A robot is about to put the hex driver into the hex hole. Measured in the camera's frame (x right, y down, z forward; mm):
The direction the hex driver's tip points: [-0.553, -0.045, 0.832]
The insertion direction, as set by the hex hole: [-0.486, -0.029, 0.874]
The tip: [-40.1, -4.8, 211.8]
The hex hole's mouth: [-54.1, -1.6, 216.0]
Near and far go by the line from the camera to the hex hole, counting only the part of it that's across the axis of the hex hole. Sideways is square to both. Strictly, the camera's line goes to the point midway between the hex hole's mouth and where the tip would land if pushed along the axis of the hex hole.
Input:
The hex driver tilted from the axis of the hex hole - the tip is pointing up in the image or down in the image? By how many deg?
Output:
1° up

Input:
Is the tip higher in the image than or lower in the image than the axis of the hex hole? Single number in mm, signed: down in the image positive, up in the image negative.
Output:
-4

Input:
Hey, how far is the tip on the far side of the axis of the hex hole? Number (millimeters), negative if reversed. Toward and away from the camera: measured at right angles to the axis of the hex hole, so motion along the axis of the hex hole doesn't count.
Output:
10

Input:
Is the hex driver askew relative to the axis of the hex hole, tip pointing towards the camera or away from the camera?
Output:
Towards
